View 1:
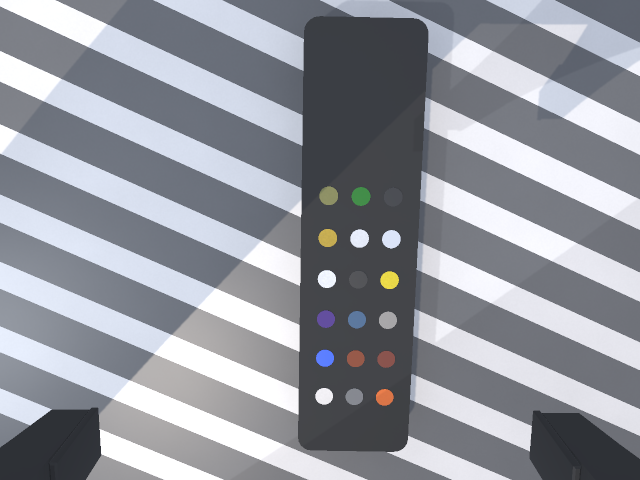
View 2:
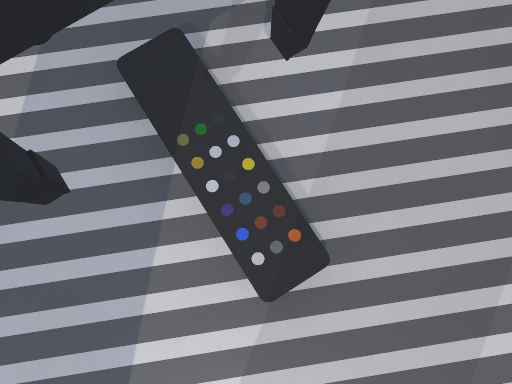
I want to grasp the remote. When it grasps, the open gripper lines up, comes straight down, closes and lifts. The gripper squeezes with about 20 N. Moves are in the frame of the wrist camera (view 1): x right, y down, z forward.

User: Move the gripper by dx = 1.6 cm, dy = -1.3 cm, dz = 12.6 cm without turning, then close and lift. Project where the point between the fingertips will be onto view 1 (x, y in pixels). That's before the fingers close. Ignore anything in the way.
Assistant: [359, 303]

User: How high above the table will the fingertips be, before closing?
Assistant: 1.4 cm

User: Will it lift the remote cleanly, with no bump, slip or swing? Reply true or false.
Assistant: true

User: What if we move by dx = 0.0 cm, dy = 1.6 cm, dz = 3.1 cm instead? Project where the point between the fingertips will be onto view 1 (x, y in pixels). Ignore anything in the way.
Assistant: [316, 460]

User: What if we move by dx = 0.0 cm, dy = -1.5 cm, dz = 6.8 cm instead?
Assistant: [317, 313]

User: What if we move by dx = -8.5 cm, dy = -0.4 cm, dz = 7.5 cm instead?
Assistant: [46, 346]
